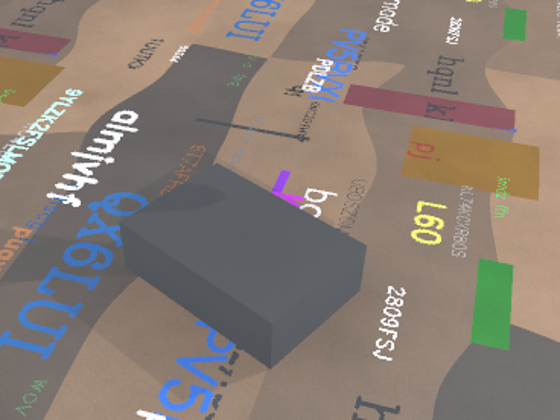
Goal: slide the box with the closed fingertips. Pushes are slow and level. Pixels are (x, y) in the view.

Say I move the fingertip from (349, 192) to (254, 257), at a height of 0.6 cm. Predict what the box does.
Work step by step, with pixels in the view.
In the view, it goes mostly left.
The center of mass is at (241, 256). Projected to the push's height, it's at (241, 267).
The push's line passes through the center of mass.
Pushing left, through the center of mass, slides it with almost no turn.
Answer: It slides along with almost no turn.
